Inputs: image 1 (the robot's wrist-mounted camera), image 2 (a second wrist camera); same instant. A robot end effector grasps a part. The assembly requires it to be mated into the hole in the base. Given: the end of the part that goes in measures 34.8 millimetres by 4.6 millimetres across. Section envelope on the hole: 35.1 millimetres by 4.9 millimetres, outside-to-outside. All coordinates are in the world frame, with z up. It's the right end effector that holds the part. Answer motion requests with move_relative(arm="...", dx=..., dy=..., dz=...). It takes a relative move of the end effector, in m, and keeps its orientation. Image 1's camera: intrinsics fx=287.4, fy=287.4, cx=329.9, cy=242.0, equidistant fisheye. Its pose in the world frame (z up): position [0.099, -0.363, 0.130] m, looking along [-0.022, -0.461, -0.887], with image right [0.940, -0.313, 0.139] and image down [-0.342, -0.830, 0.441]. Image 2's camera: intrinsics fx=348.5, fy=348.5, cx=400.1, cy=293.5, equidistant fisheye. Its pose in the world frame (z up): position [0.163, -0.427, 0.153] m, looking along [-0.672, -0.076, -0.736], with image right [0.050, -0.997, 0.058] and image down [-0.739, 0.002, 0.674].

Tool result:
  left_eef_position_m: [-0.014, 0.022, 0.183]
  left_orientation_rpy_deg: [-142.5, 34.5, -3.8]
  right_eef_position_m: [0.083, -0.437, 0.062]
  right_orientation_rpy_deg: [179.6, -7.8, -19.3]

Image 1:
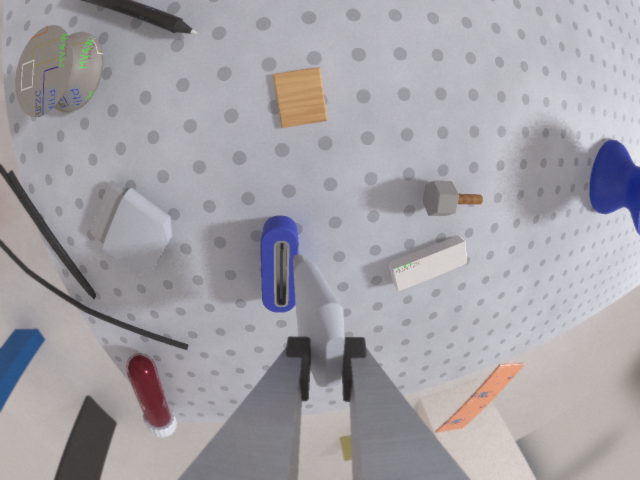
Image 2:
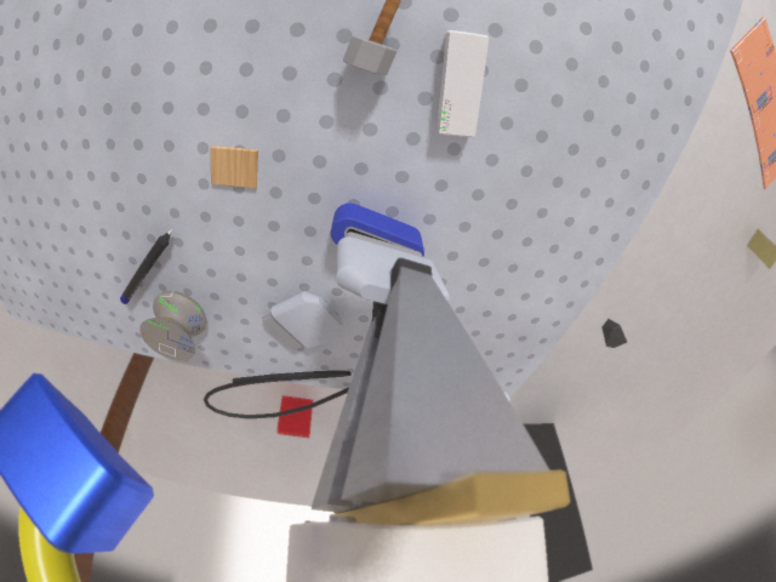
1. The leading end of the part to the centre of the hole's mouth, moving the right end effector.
move_relative(arm="right", dx=-0.008, dy=0.001, dz=-0.014)

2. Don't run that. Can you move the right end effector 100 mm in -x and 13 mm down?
move_relative(arm="right", dx=-0.100, dy=0.000, dz=-0.013)
